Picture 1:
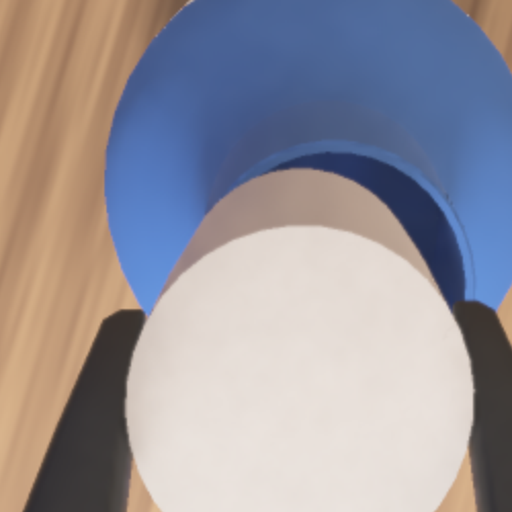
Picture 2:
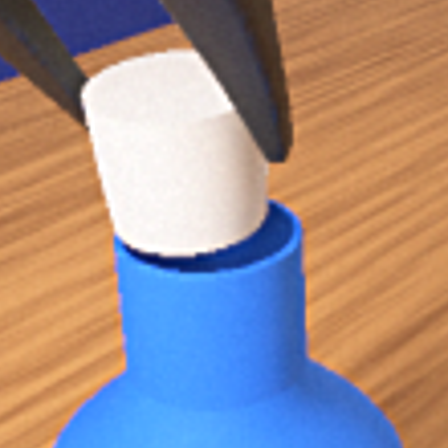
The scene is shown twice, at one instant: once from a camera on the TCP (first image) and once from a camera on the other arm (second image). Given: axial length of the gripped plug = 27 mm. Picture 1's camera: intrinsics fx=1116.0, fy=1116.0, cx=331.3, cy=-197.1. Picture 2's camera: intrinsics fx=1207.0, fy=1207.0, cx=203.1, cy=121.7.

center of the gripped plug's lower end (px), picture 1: [299, 288]
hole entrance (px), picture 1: [333, 287]
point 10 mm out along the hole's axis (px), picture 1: [336, 318]
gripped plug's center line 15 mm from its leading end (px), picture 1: [300, 346]
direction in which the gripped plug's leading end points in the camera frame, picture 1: [-0.03, 0.03, 1.00]
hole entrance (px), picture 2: [208, 230]
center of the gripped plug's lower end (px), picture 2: [189, 215]
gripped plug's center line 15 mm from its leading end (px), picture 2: [181, 142]
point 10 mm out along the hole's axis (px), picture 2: [204, 181]
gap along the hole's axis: 2.1 mm
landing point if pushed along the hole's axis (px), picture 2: [190, 225]
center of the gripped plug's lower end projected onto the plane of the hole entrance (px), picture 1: [299, 282]

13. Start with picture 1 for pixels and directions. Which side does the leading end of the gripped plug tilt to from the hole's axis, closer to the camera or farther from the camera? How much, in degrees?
3° closer

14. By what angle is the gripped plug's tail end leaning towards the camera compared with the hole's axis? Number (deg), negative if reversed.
-3

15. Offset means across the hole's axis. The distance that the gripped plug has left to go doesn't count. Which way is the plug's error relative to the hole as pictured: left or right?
Left

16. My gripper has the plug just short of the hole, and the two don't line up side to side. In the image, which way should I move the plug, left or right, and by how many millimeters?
Right, 4.1 mm
